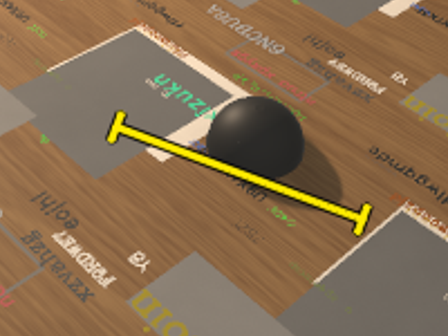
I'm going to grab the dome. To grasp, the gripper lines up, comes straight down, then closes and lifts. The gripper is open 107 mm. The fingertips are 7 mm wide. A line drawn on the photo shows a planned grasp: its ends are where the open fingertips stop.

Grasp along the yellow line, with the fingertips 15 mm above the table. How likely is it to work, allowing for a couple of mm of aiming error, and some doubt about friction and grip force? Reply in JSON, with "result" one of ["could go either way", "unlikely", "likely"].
{"result": "unlikely"}
